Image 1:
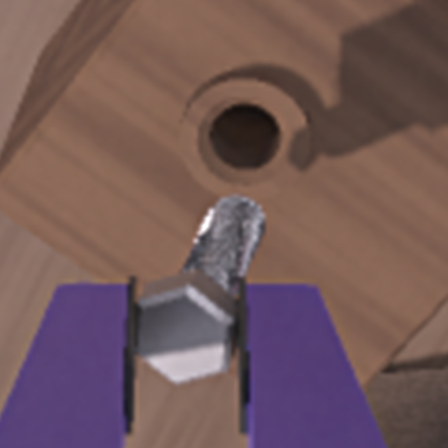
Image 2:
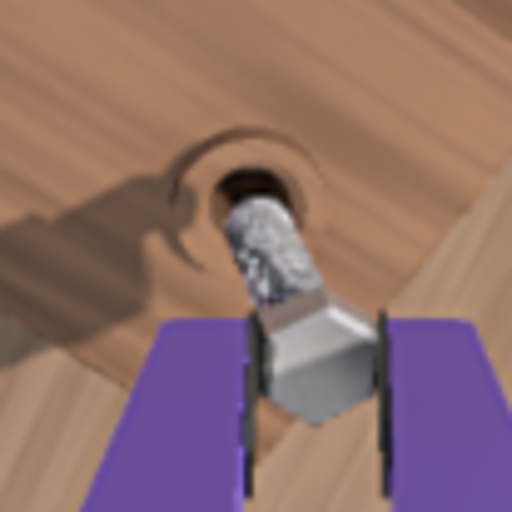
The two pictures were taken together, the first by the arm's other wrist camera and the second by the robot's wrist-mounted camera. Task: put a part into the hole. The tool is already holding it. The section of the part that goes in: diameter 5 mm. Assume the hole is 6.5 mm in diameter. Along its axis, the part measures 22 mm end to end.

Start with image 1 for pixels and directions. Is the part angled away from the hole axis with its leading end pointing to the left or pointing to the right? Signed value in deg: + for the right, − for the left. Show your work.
Leading end at (238, 220)
20 mm back along its center line: (187, 326)
If it were straight, that would be at (219, 329)
The difference has a component of 32.3 px to the left
At about 12.73 px/mm, that's 32.3 / 12.73 = 2.5 mm
Its tail end leans asin(2.5 / 20) = 7° that way, so its leading end points to the right
Answer: 7
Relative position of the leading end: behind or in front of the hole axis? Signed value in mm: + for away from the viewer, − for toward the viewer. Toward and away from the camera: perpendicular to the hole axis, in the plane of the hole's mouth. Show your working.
Image 1: leading end at (238, 220), hole at (244, 141)
Image 2: leading end at (257, 228), hole at (250, 211)
Let g be the gap along the axis, d the offset away from image 1's camera, and s the offset to the right in image 1
s ≈ 0.6 mm
In image 1 it looks 6.7 mm out along the axis: 0.4 g + 0.92 d = 6.7
In image 2 it looks 1.3 mm out along the axis: 0.42 g - 0.87 d - 0.25 s = 1.3
Solving: g = 9.8 mm, d = 3.0 mm
Answer: 3.0
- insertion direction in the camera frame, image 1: [0.10, -0.54, 0.83]
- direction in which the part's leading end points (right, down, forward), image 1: [0.23, -0.53, 0.82]
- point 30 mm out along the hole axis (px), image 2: (281, 401)
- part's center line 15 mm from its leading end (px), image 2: (300, 322)
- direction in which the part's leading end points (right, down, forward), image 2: [-0.21, -0.54, 0.82]
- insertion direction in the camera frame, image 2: [-0.08, -0.55, 0.83]
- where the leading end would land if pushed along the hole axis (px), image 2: (247, 173)
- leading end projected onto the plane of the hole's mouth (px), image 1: (246, 174)
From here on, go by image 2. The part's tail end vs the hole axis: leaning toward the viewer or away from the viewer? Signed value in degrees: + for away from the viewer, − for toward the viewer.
1
